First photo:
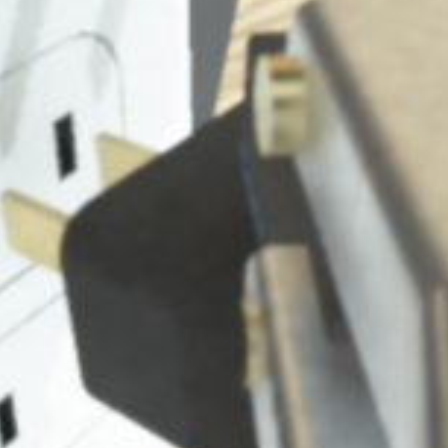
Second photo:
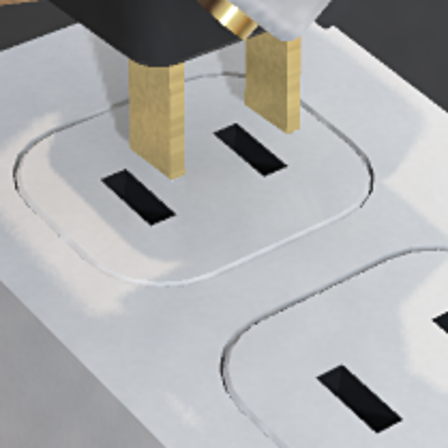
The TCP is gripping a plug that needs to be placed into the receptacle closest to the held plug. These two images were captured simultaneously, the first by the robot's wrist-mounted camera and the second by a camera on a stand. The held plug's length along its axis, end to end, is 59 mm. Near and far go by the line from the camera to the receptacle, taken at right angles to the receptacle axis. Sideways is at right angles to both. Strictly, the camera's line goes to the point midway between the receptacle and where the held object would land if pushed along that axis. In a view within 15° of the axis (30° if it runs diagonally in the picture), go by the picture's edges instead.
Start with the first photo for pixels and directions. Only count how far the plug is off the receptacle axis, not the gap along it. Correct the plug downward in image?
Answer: Yes

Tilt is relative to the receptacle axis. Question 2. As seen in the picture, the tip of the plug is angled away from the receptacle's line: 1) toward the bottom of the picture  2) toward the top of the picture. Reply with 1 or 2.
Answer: 1

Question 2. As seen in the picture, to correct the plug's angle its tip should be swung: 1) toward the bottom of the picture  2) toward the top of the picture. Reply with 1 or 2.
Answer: 2

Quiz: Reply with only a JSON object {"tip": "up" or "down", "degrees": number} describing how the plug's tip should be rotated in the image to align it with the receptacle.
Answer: {"tip": "up", "degrees": 5}

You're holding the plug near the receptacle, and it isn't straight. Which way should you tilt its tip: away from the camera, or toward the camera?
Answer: toward

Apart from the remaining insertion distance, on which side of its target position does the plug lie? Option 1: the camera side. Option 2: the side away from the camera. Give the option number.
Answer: 2

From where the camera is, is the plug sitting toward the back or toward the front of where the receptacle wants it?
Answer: back

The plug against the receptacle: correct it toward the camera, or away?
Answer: toward the camera

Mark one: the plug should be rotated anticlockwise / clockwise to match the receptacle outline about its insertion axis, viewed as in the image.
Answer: anticlockwise

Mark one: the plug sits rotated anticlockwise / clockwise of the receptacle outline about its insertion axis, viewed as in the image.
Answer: clockwise

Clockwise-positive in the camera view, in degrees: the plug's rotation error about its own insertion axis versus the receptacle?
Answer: 2°
